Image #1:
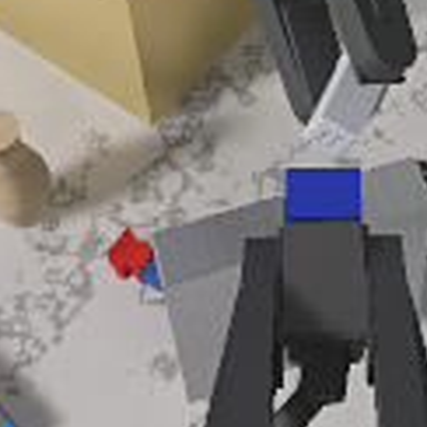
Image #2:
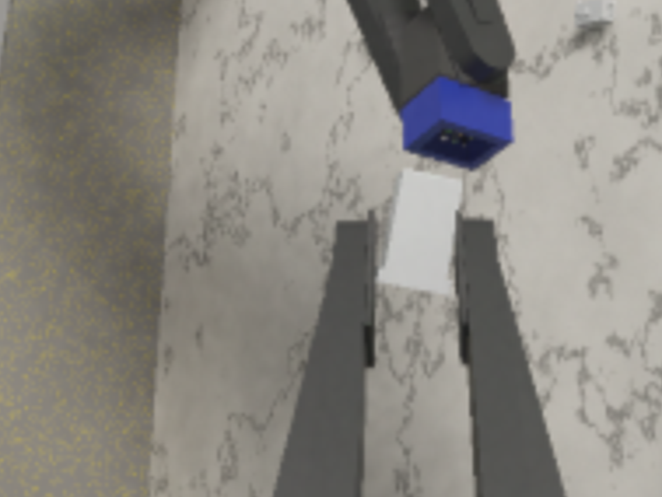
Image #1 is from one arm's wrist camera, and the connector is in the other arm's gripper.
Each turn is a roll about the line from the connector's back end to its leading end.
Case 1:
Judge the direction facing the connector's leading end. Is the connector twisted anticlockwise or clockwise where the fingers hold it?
anticlockwise
